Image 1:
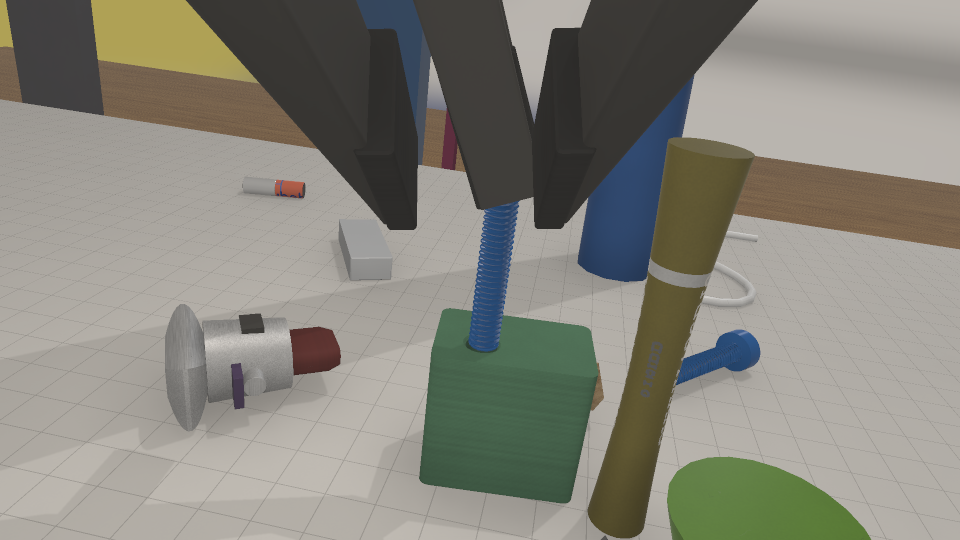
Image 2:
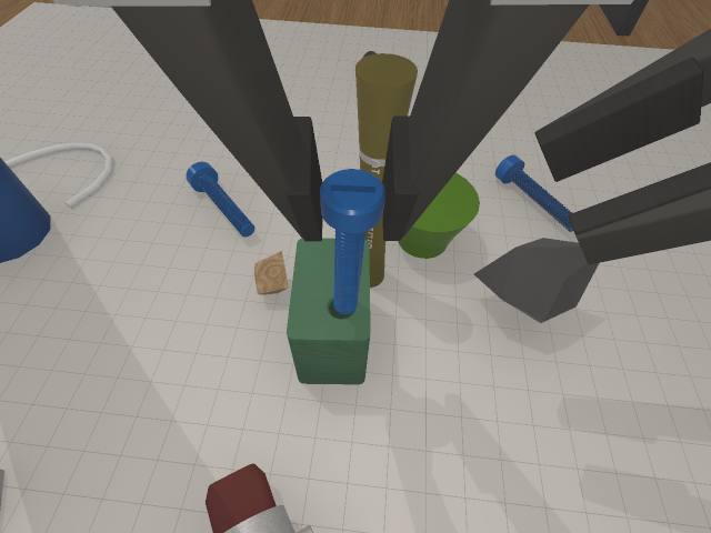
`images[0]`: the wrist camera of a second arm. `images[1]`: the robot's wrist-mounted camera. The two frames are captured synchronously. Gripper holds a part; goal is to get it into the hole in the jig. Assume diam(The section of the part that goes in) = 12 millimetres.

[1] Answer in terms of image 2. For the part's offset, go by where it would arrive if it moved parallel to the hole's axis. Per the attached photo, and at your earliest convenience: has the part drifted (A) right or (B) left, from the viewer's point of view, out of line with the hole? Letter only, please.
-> A

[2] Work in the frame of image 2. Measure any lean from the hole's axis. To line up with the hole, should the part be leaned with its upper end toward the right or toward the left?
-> Its upper end should be leaned toward the left.

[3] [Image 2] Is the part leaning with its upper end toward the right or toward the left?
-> Its upper end is leaning toward the right.
